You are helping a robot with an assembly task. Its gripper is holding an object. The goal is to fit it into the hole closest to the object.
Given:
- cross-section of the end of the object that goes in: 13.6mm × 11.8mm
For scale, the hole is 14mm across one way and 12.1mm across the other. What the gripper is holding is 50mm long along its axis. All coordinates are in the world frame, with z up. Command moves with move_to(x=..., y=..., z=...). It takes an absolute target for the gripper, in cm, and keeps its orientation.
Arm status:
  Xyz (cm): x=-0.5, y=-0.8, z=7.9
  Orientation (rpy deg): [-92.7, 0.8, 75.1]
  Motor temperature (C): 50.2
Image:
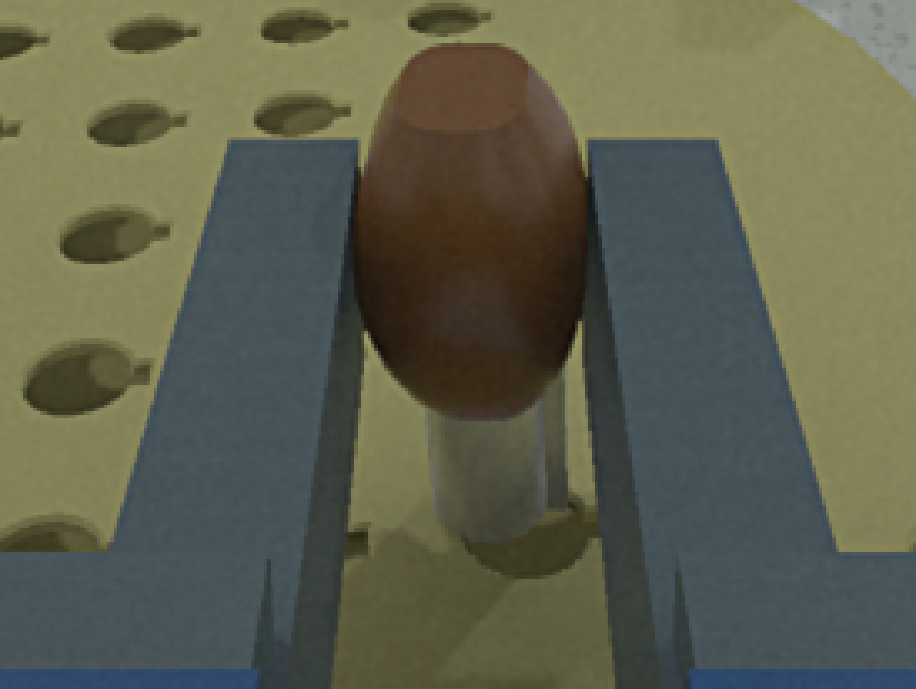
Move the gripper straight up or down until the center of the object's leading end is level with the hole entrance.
move_to(x=-0.5, y=-0.8, z=7.8)
